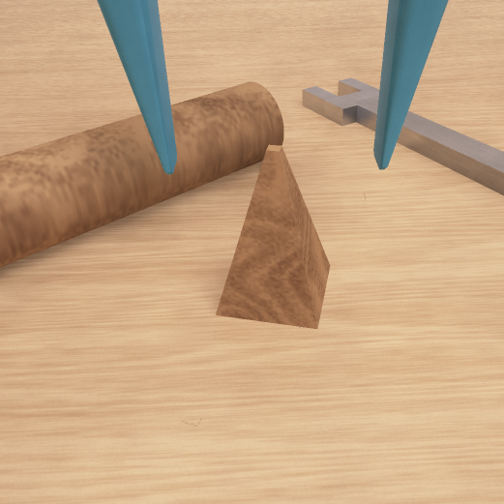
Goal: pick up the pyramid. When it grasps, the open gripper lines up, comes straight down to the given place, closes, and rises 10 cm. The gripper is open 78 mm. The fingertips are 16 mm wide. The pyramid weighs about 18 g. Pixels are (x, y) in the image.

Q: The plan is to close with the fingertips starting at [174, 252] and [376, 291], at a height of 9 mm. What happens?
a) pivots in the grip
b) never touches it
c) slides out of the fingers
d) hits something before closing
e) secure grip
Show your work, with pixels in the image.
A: Way in: clear.
The fingers overlap it by 49 mm from their tips.
Width at the pads: 32 mm
Once gripped, the pads press on it about 15° from head-on.
Weight: about 18 g
Center of mass: [275, 254], 1 mm horizontally from the middle of where it's gripped
The pads can hold that.
Answer: e
